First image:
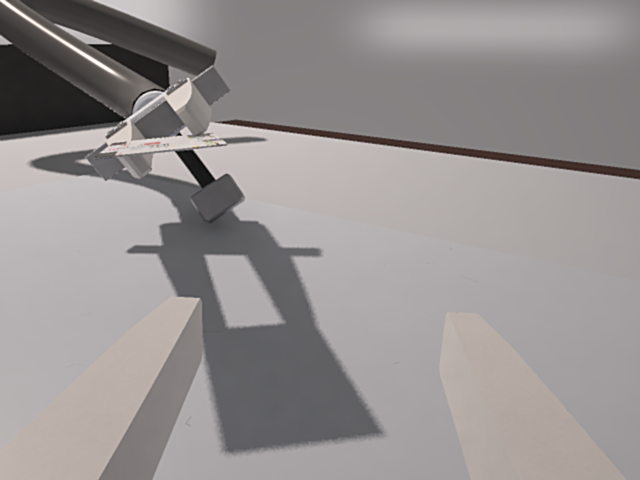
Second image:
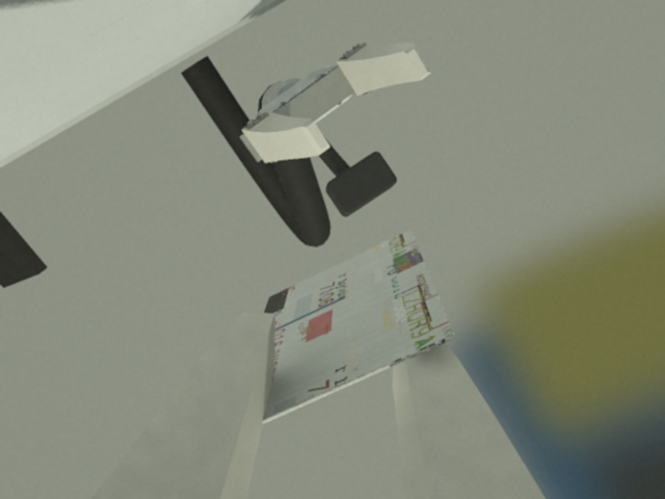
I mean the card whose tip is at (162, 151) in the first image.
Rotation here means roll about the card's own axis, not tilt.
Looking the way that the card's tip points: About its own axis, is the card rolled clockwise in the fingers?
no
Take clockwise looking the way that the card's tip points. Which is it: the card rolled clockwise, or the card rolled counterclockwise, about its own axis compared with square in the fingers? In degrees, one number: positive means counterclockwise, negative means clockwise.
30
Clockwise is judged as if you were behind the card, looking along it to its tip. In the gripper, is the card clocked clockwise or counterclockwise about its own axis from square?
counterclockwise
